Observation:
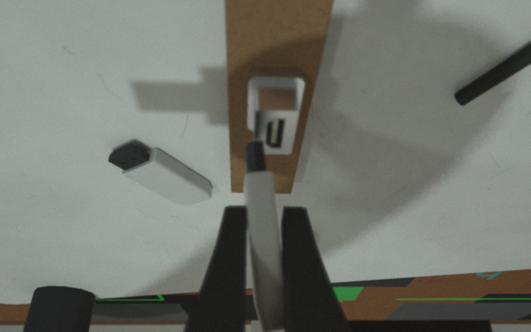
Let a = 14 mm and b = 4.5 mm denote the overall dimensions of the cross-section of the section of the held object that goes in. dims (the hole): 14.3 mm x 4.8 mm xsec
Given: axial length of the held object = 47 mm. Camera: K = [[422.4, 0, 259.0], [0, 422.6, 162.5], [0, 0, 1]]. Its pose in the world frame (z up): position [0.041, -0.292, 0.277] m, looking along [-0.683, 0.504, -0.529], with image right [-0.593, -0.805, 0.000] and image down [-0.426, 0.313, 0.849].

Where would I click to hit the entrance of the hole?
(274, 134)

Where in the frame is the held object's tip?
(253, 148)

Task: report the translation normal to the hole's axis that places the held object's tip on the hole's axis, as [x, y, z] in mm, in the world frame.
[-3.3, -5.0, 0.0]

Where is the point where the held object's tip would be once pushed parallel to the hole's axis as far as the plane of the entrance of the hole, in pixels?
(253, 134)

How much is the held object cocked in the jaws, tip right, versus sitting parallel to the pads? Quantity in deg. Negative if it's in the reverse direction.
-7

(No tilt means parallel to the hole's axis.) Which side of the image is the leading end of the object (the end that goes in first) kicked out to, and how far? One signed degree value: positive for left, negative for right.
6°

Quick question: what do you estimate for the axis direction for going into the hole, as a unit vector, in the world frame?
[0.00, 0.00, -1.00]

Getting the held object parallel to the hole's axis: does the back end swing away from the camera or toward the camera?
Toward

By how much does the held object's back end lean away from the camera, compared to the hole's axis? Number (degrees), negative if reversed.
17

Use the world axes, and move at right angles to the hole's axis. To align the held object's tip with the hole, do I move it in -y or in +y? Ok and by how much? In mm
-y, 5.0 mm
